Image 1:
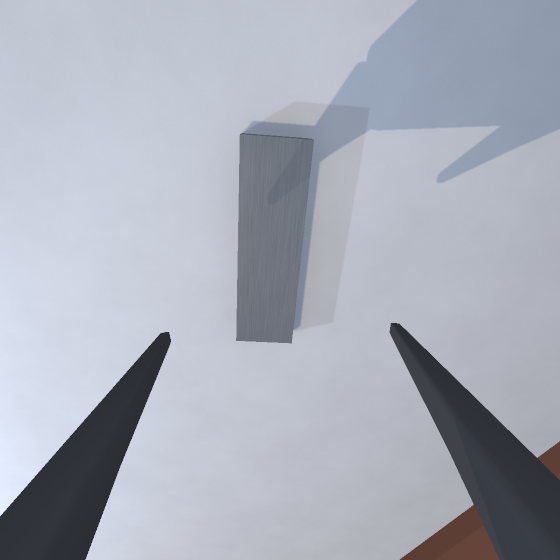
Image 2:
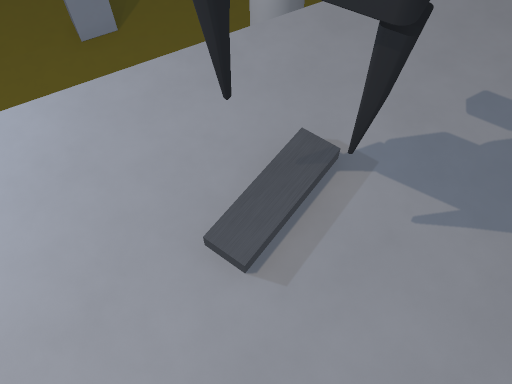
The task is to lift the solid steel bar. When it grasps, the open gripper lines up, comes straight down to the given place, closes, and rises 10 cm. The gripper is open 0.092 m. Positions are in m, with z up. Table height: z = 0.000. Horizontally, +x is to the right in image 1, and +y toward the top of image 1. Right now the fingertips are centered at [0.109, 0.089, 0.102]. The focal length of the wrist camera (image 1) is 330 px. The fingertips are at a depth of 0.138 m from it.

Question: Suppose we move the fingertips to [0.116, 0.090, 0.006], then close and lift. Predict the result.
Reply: It's held firmly, and lifts cleanly.

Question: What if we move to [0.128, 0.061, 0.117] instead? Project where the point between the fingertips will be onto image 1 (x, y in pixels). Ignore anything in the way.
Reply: [326, 409]

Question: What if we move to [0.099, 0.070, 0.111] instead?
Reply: [257, 384]

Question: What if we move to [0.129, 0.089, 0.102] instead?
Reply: [328, 331]

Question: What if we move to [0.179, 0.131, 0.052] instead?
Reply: [417, 204]

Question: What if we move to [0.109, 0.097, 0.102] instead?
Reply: [280, 316]

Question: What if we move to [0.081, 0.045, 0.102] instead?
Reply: [220, 409]
